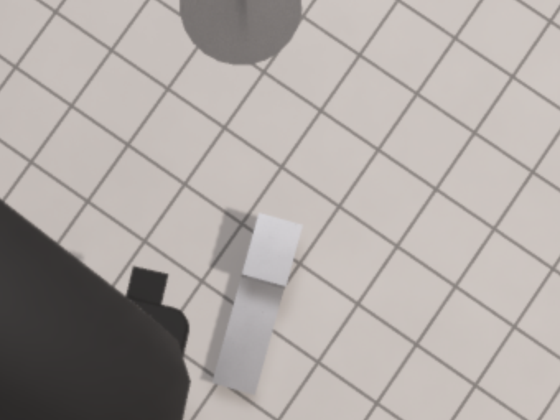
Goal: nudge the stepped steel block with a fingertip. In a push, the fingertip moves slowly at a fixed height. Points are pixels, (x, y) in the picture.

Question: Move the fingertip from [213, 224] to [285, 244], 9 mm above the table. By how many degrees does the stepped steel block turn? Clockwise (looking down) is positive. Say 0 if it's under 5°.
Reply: 30
